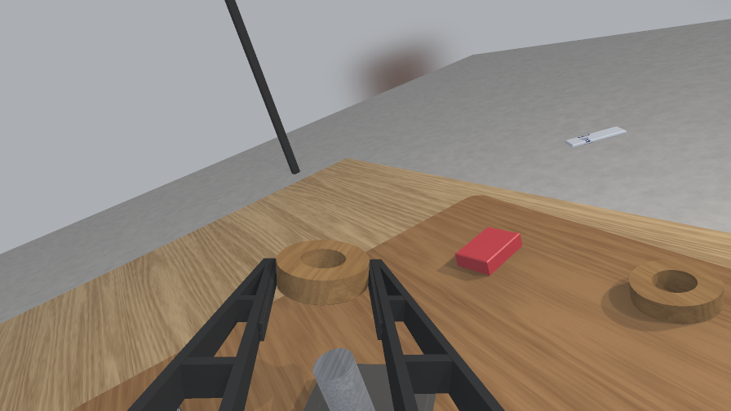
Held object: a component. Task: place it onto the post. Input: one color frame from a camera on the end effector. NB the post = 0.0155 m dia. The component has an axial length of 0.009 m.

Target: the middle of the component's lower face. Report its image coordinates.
[322, 281]
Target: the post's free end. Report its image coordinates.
[333, 363]
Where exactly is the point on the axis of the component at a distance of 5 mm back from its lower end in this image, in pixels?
[323, 269]
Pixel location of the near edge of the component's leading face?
[333, 305]
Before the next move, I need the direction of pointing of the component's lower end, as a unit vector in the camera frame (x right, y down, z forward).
[-0.05, 0.95, 0.32]
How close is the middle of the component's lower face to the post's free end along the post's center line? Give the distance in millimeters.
26.7 mm
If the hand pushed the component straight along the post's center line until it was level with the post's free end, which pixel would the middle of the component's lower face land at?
[345, 337]
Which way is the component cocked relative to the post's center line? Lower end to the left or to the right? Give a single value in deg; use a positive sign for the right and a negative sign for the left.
-20
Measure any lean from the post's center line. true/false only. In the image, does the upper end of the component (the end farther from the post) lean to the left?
false
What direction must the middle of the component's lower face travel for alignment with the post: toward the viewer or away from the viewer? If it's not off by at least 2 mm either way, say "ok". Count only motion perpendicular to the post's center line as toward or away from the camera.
toward
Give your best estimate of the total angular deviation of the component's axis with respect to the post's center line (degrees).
20
